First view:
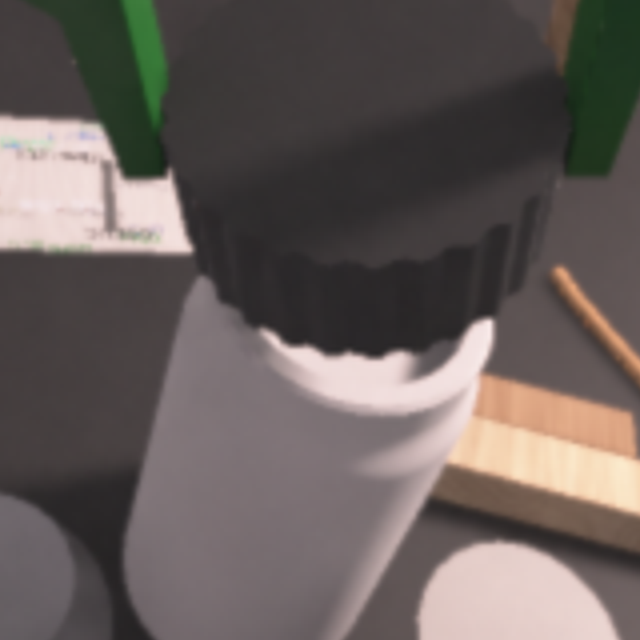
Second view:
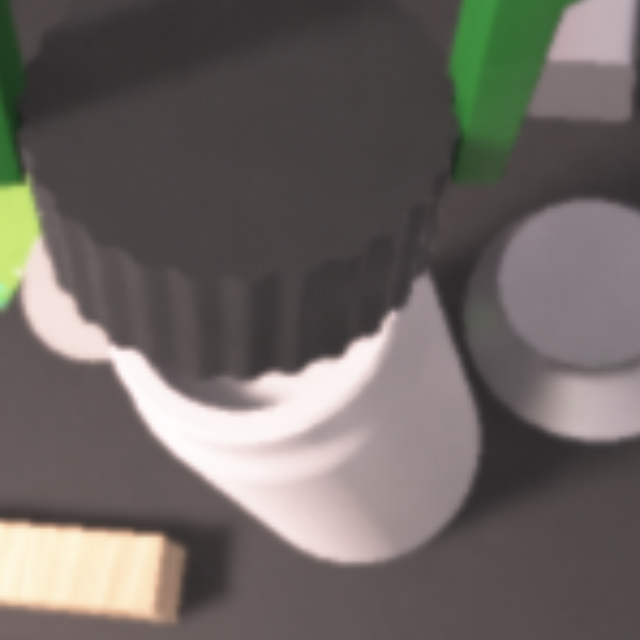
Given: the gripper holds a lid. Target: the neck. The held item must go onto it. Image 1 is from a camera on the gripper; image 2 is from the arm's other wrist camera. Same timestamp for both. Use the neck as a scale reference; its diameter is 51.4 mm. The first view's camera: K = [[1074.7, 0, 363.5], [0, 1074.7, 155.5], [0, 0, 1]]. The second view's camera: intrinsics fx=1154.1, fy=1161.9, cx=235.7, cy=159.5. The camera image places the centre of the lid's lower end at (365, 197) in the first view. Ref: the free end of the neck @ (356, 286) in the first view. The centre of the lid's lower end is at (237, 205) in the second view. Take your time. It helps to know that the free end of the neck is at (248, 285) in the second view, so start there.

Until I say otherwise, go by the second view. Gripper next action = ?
Swing the lid's top 15° left and 10° down in the image, pivoting on its lower end. Move the lid 4.9 mm left and 2.8 mm down in the image. Then push it straight on.
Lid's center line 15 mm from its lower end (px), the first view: (365, 137)
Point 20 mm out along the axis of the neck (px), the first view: (388, 207)
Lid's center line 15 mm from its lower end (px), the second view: (237, 140)
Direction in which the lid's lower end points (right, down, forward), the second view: [0.00, 0.62, 0.78]
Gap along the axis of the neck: 23.8 mm
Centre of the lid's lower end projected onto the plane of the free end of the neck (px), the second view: (277, 267)
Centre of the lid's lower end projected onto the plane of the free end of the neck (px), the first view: (328, 293)

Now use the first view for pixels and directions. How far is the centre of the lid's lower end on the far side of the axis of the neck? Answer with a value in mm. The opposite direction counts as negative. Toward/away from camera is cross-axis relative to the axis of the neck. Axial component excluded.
-3.9

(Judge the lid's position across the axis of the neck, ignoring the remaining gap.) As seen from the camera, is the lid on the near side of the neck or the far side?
near

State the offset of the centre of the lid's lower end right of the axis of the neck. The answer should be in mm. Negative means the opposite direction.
-4.0

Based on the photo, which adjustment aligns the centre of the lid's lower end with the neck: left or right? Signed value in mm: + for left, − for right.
-4.0
